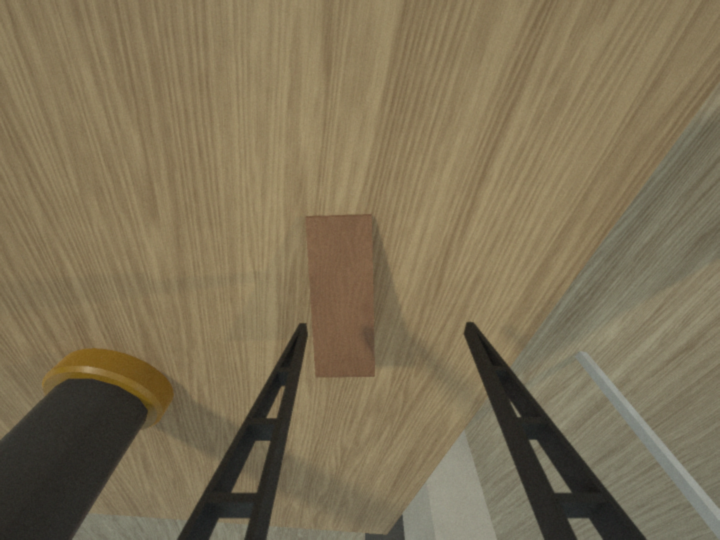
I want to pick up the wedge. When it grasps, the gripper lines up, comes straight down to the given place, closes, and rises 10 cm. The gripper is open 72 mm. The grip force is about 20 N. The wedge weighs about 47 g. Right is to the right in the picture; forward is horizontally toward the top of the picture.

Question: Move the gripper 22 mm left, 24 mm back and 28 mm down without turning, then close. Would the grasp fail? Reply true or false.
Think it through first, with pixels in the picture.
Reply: Open fingertips: [282, 325] and [404, 324]
Their height above the table: 32 mm
Way in: clear.
Between the pads: nothing. They close 5 mm short of it.
Answer: true
